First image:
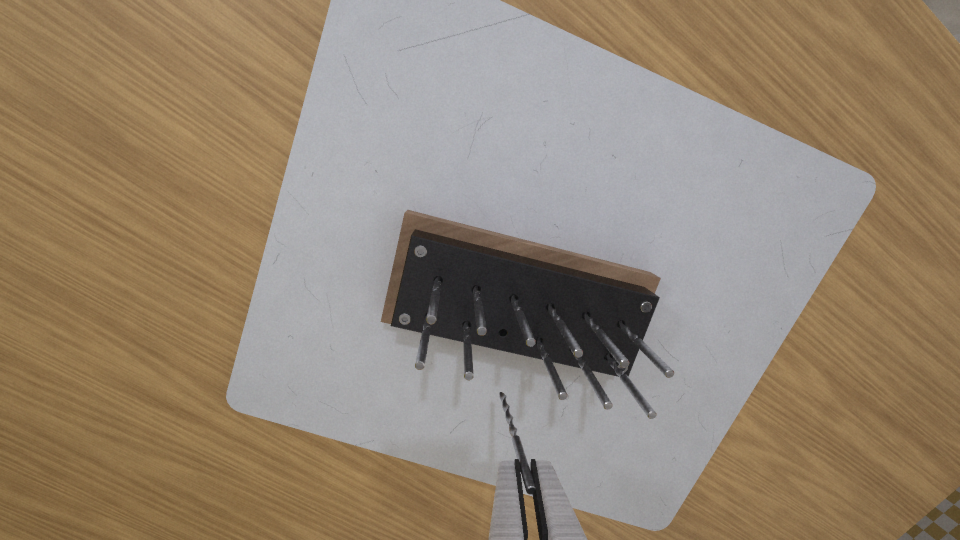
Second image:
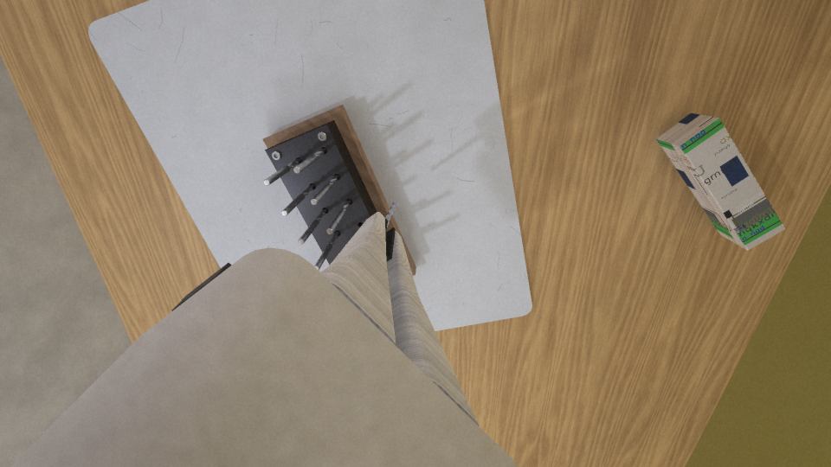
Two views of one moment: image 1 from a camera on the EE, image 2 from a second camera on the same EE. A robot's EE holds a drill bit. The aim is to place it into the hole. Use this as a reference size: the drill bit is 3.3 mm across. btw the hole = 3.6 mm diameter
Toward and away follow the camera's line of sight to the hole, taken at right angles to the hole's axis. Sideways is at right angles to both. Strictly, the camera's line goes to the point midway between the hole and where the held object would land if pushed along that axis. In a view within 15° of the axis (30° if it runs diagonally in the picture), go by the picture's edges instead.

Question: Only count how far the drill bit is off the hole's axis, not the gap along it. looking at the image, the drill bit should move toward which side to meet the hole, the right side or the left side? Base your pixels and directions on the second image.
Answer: the left side

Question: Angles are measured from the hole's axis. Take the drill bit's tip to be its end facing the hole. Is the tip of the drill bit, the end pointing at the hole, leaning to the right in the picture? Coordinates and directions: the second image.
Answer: Yes

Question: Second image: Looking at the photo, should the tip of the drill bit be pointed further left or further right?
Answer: It should be pointed further left.

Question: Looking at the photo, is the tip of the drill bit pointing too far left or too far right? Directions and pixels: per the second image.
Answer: It's pointing too far right.

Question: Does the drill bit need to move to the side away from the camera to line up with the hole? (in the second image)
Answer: Yes

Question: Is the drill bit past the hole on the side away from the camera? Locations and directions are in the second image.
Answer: No

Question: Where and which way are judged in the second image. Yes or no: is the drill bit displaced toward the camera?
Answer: Yes
